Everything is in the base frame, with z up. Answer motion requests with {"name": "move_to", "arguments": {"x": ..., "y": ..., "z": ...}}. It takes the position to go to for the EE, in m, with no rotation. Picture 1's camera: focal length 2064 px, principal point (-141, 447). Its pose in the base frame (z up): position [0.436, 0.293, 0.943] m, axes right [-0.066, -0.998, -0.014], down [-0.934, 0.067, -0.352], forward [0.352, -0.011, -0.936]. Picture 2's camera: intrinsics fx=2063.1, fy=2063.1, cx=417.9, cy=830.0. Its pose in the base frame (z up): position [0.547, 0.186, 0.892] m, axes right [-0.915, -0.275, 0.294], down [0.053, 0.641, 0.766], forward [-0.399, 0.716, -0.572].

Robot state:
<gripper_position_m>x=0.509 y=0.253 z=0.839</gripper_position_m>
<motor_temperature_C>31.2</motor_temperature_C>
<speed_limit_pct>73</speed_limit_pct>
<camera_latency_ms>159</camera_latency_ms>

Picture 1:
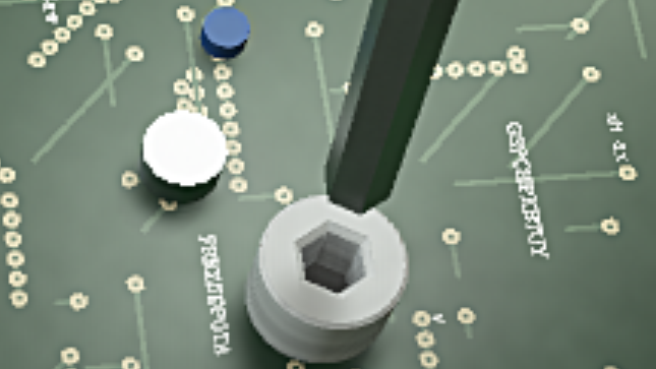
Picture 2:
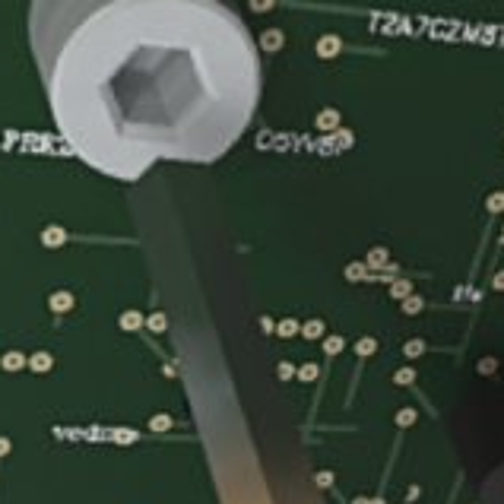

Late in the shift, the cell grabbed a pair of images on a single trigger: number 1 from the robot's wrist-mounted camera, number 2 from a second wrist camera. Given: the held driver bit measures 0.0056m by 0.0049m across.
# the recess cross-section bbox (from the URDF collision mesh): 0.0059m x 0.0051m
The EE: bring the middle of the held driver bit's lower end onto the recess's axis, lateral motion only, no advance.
{"name": "move_to", "arguments": {"x": 0.507, "y": 0.253, "z": 0.839}}

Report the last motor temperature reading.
31.2 C
